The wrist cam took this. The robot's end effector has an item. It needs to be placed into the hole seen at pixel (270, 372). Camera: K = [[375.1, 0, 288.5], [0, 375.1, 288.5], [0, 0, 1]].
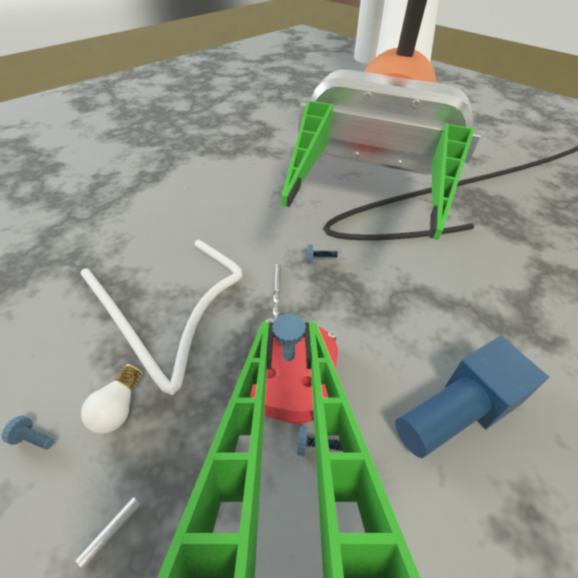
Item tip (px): (288, 356)
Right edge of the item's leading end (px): (295, 356)
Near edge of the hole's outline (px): (270, 377)
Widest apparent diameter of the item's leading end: 12 px
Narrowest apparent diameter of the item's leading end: 10 px
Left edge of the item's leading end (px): (282, 356)
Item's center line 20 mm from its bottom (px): (288, 331)
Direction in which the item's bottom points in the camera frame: [0.00, 0.67, 0.74]
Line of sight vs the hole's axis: 29.8°
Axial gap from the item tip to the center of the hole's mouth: 38.3 mm
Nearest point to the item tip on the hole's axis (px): (267, 333)

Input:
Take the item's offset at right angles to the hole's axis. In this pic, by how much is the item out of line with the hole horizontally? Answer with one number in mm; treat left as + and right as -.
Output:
-10.0 mm

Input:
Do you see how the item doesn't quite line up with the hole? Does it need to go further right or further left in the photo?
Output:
It needs to go further left.

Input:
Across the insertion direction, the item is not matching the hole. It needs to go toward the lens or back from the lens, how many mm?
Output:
Back from the lens, 14.0 mm.

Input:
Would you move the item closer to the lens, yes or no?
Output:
No
